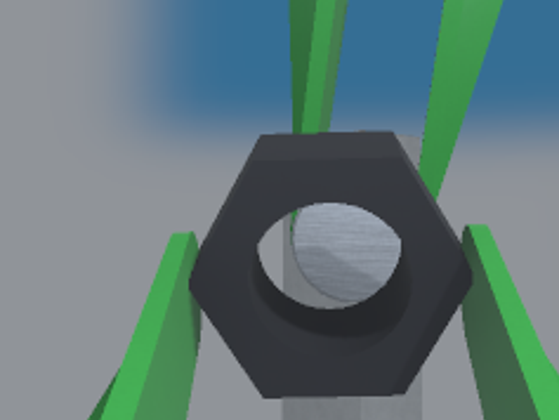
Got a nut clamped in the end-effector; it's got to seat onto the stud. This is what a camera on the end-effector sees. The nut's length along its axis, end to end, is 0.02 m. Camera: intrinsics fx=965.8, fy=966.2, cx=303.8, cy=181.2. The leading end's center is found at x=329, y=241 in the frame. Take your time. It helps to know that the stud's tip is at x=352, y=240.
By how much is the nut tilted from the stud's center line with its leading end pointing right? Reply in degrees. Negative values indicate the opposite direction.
-5.7

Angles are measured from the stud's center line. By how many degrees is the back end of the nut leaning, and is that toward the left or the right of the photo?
5.7°, toward the right.

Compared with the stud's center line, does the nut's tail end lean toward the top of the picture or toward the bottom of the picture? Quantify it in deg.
Down, 16.5 degrees

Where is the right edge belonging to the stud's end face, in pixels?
x=411, y=240

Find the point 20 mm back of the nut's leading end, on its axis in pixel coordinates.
x=330, y=280

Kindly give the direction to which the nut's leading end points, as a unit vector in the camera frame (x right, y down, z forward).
[0.02, -0.24, 0.97]

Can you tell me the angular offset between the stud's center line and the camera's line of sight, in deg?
4.2 degrees

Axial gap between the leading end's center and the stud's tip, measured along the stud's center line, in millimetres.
Hard to tell when looking along the axis: roughly 7 to 26 mm. A look from the side would settle it.

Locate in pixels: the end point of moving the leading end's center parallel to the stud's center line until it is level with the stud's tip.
x=335, y=239

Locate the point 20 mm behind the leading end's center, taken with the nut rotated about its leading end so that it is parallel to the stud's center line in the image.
x=316, y=243

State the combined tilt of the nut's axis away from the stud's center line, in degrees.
17.5 degrees
